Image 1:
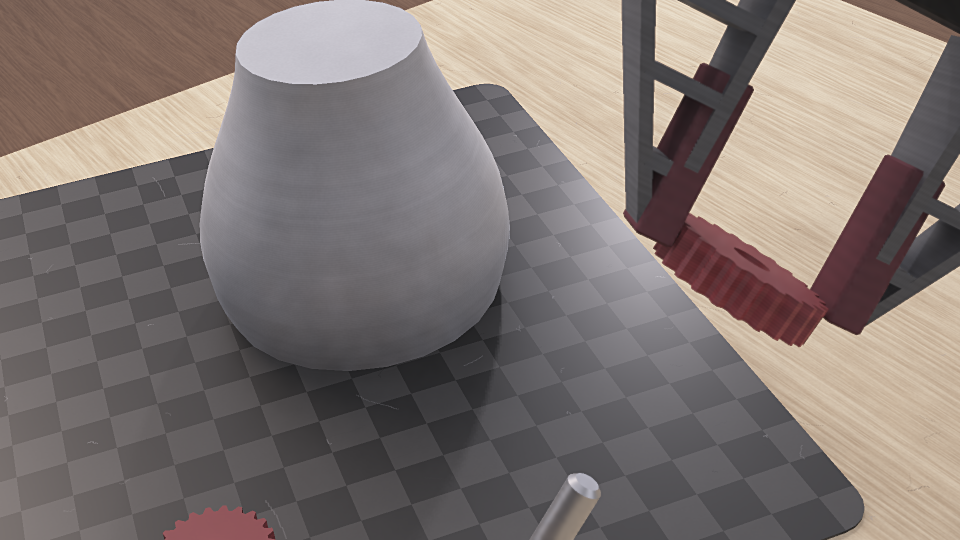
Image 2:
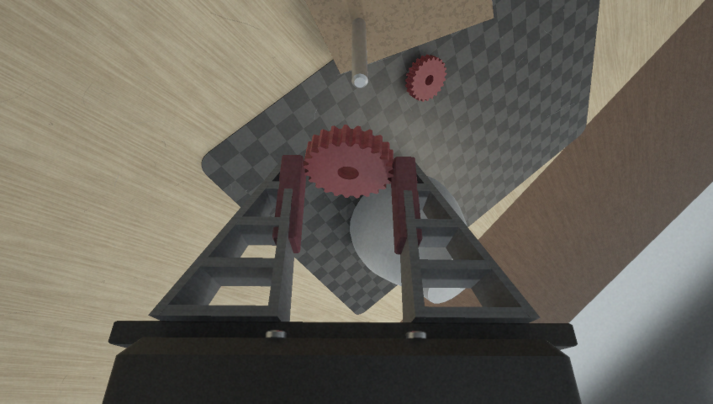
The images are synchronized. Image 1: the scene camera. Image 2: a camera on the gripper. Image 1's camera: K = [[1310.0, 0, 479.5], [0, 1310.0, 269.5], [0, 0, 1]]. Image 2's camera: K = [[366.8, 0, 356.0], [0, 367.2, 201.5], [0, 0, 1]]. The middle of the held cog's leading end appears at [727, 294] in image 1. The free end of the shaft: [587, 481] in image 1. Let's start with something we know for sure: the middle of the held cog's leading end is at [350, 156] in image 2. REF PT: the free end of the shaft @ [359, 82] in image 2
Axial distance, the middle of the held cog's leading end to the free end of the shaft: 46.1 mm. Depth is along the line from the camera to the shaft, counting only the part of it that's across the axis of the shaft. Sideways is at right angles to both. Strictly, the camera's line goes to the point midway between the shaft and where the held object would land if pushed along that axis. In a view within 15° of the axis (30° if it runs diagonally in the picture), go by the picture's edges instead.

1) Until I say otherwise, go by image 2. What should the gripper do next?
Swing the held cog's tail end 5° right and 6° to the near side, pivoting on its leading end. Shift the held cog 4 mm right. Then guide it straight on.
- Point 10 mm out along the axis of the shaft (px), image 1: [612, 441]
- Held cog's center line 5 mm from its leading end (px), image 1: [743, 272]
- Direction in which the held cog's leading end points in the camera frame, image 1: [-0.51, 0.82, 0.25]
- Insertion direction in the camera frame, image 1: [-0.44, 0.82, 0.37]
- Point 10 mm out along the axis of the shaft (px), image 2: [360, 96]
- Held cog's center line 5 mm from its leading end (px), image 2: [348, 167]
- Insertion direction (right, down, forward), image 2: [0.00, -0.78, 0.62]
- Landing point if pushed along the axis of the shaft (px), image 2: [350, 82]
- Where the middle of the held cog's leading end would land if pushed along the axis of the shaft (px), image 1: [605, 489]

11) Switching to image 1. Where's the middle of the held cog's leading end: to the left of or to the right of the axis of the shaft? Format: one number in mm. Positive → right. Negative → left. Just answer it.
+4

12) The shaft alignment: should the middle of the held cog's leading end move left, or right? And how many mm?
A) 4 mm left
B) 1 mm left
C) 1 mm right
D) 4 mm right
A
